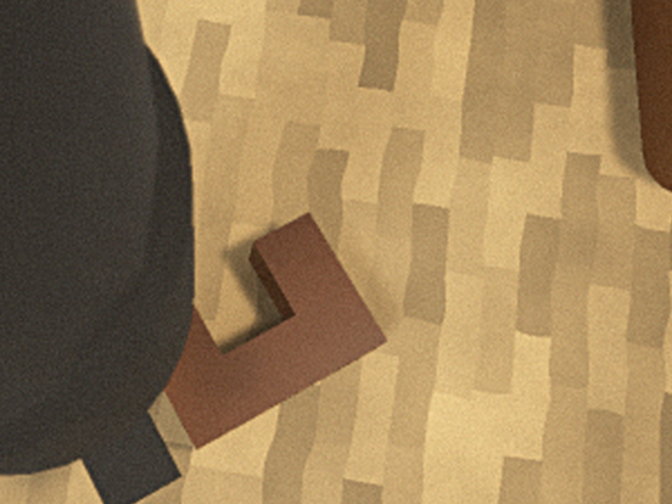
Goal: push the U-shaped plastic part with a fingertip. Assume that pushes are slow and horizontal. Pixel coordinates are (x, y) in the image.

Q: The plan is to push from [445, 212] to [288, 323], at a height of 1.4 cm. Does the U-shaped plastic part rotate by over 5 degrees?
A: No.
